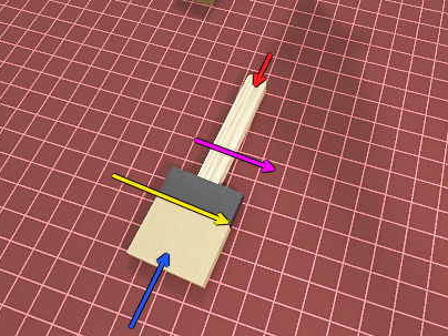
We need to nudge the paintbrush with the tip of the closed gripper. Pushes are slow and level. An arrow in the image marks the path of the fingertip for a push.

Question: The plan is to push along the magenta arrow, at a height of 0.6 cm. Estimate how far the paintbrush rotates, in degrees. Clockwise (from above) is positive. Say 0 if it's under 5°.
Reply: 42
